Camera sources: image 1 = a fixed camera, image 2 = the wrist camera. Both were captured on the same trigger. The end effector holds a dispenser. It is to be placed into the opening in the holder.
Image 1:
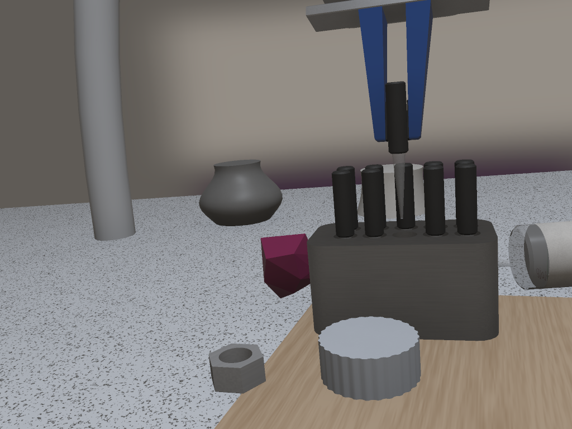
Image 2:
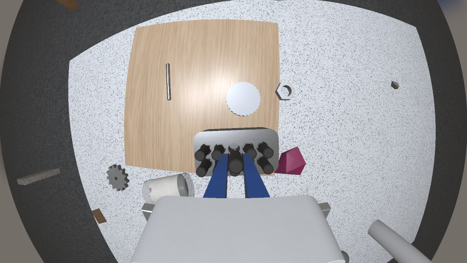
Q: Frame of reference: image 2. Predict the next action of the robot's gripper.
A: It's lined up and straight, so slide it straight in.
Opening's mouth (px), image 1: (404, 234)
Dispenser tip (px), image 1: (401, 218)
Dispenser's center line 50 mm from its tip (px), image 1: (397, 130)
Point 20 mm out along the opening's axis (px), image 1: (403, 200)
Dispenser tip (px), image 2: (234, 148)
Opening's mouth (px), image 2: (234, 148)
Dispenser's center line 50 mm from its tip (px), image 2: (235, 158)
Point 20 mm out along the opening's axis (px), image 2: (234, 151)
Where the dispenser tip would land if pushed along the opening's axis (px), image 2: (234, 147)
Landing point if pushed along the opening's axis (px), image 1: (402, 235)
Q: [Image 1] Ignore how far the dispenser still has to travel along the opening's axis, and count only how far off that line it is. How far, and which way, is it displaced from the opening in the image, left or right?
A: 1 mm left
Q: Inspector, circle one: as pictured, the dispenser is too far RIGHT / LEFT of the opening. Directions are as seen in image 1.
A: Left
